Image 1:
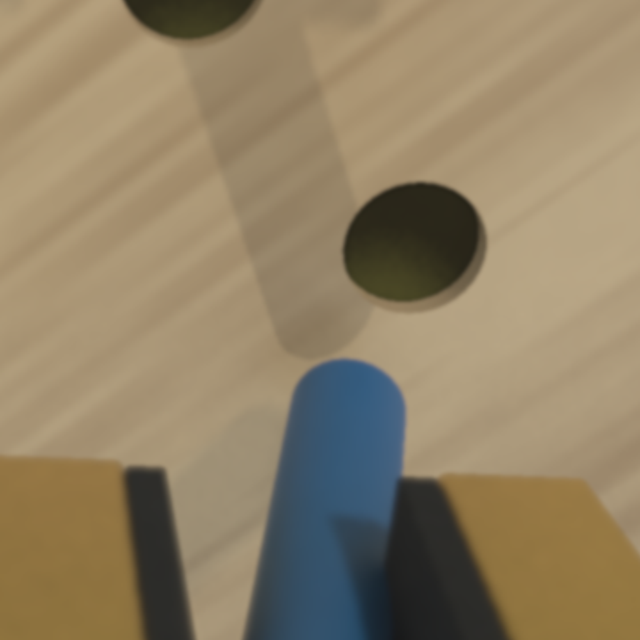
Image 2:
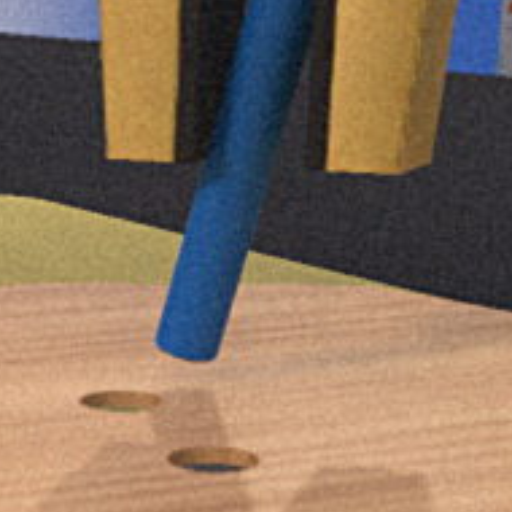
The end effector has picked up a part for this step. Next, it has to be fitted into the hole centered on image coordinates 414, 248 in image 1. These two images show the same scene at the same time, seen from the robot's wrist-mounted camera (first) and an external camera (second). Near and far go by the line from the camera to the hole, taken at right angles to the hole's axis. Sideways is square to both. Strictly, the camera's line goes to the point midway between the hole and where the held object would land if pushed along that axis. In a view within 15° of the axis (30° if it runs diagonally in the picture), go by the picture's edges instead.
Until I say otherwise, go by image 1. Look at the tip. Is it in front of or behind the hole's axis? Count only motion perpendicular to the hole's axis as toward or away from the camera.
Behind
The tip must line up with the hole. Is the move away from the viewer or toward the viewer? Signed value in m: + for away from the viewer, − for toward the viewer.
-0.0057
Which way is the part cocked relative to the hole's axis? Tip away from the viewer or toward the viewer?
Away
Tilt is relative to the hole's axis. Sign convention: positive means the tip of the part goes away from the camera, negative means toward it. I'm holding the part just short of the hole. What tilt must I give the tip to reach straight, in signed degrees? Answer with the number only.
-7
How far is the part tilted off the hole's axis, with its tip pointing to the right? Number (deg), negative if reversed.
+13
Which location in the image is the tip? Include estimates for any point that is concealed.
(348, 407)
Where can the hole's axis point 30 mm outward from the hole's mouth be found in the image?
(585, 518)
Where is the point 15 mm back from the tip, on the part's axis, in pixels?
(330, 538)
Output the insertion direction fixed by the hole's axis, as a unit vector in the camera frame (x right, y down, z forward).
[0.05, -0.33, 0.94]
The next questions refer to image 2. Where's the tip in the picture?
(184, 351)
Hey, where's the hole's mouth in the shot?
(122, 401)
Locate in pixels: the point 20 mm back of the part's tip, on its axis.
(239, 160)
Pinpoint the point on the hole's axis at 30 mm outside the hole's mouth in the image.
(126, 90)
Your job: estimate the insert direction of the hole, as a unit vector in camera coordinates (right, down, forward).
[0.01, 0.95, 0.32]
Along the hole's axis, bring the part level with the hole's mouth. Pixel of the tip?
(184, 383)
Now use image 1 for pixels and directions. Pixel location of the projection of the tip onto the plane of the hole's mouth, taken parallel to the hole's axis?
(337, 381)
